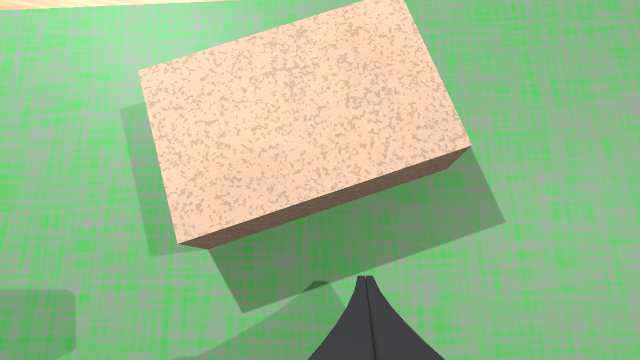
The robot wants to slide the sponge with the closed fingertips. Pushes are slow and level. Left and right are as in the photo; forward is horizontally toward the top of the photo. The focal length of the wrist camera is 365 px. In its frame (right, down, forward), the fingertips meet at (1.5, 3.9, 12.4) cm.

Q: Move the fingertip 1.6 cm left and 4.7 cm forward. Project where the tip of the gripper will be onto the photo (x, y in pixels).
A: (317, 162)

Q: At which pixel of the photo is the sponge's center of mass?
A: (300, 122)

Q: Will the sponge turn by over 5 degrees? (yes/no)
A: no

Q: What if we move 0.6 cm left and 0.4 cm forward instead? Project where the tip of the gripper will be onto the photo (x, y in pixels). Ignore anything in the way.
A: (346, 281)

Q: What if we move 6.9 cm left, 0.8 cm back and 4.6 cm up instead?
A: (66, 345)

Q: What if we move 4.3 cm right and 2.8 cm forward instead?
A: (485, 213)
